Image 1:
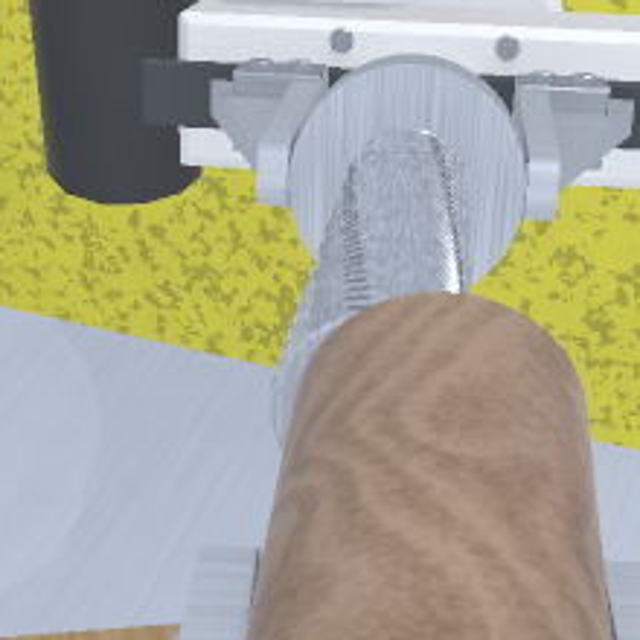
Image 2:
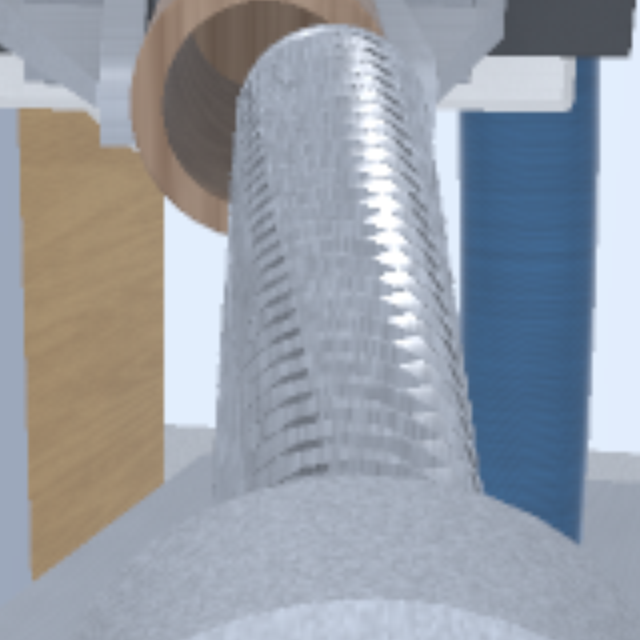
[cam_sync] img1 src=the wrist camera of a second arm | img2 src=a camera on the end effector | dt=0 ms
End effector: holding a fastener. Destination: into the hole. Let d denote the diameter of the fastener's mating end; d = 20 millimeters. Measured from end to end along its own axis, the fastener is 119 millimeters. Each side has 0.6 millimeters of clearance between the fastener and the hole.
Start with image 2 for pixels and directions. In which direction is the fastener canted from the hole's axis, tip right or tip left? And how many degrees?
0°

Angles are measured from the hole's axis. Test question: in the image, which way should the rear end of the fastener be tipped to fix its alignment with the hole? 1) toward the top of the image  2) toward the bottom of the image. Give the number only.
1

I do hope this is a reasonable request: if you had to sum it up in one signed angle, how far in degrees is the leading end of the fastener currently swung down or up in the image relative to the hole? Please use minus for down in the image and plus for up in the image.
+11°

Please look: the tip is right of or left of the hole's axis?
right

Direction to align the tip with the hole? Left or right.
left

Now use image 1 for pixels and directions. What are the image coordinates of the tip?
x=367, y=413

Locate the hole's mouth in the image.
x=438, y=423

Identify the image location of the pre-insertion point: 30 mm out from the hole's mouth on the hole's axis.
x=445, y=284

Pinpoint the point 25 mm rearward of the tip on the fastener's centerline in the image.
x=381, y=336

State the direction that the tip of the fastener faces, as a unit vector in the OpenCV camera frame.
[-0.09, 0.44, -0.89]

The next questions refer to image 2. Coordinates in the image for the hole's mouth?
x=264, y=107

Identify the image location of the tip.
x=330, y=115

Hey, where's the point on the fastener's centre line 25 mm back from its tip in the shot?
x=334, y=215

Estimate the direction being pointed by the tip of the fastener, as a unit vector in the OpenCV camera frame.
[0.04, -0.61, 0.79]

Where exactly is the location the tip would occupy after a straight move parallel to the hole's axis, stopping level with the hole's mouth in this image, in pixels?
x=330, y=112

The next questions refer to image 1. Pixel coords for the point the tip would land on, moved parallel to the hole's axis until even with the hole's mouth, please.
x=366, y=423

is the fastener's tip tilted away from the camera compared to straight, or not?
no

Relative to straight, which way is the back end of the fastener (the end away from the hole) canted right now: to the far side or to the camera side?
Far side

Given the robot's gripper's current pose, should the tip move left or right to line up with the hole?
right
